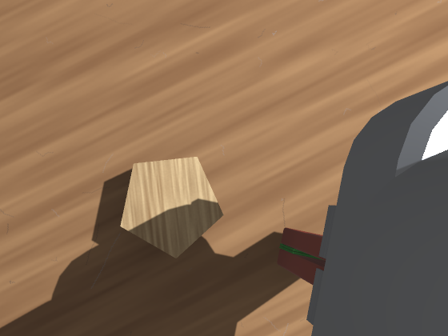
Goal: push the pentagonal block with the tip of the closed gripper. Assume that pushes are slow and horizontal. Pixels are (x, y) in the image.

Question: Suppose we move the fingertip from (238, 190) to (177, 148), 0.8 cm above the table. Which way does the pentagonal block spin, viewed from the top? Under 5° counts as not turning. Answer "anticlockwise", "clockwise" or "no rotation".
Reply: anticlockwise
